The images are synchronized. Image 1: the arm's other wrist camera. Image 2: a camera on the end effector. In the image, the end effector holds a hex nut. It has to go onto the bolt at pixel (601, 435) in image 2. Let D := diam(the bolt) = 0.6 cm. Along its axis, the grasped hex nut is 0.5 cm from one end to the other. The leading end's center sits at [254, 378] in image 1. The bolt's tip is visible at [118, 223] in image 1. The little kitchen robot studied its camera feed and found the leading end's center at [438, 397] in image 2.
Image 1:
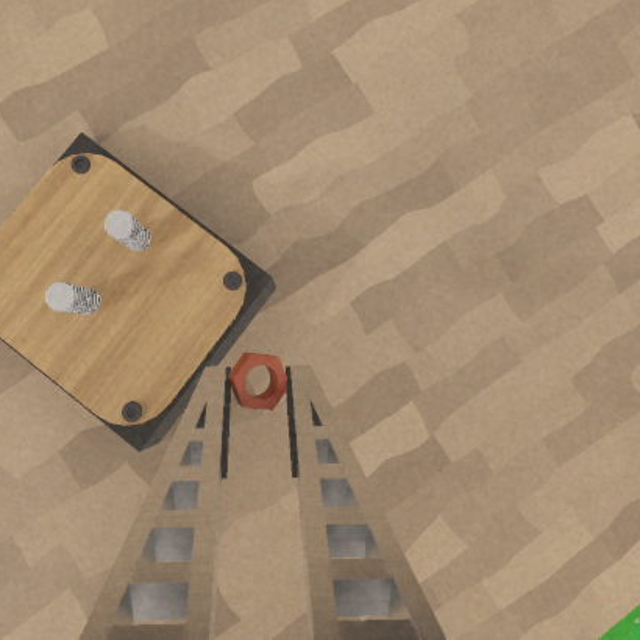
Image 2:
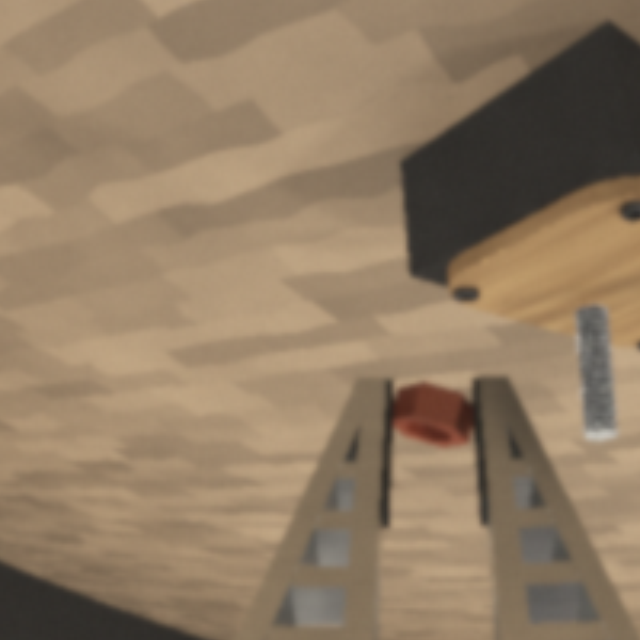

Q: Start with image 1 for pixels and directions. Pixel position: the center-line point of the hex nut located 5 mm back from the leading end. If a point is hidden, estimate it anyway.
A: [261, 382]
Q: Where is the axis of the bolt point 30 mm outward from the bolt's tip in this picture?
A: [79, 192]
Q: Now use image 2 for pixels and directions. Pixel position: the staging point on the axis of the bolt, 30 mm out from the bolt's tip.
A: [612, 615]
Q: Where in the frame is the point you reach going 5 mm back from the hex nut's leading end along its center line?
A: [428, 431]
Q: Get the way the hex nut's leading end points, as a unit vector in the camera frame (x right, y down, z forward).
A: [0.25, -0.80, 0.55]
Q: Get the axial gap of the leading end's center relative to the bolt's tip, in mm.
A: 2 mm
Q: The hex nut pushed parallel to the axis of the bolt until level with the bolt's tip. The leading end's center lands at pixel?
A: [438, 386]
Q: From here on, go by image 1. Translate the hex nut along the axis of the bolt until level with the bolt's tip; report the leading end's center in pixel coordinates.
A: [254, 378]
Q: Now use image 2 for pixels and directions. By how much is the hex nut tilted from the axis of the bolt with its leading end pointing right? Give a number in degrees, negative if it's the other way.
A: 15.1
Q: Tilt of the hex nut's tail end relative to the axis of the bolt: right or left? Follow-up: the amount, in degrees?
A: Left, 15.1 degrees
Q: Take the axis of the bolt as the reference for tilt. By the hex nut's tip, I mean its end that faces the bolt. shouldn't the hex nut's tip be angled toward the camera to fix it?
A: yes
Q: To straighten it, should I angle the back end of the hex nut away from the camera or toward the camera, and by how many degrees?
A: Away from the camera, 6.1 degrees
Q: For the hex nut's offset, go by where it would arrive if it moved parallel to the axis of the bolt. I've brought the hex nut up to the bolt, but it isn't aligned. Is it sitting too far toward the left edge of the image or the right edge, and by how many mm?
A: The left edge, 24 mm
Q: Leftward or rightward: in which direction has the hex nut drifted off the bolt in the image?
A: Leftward
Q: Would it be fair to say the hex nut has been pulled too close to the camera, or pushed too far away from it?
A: pulled
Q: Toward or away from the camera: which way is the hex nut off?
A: Toward the camera
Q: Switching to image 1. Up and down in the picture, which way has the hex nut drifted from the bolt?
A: Down
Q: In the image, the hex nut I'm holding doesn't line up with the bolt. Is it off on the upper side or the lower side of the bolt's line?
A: lower
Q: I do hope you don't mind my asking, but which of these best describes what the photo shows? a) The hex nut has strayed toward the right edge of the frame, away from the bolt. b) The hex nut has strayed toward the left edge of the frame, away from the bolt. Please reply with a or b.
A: a
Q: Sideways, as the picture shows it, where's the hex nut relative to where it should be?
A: Too far right
